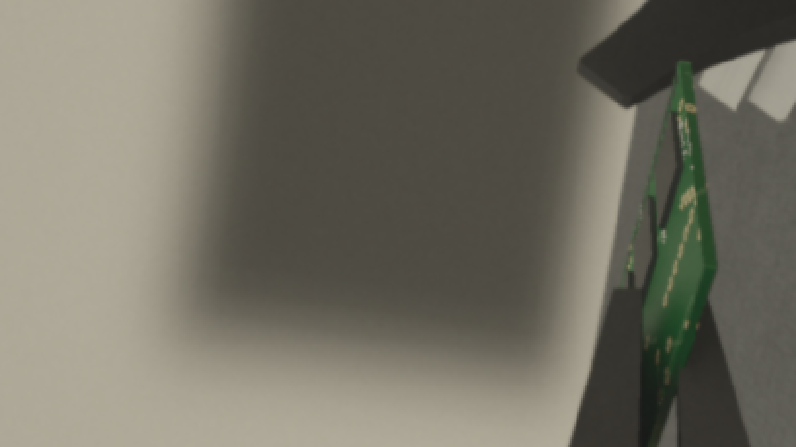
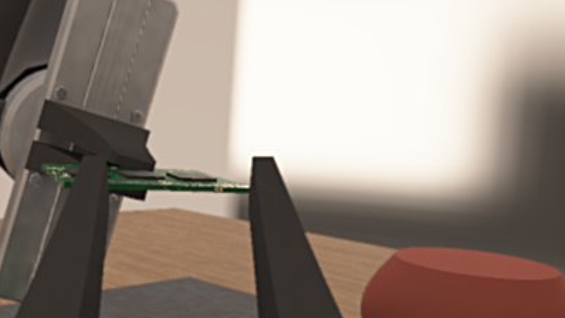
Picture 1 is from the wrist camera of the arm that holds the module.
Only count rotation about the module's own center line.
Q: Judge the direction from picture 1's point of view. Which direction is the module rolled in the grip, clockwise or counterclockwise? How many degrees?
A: Clockwise, 13°
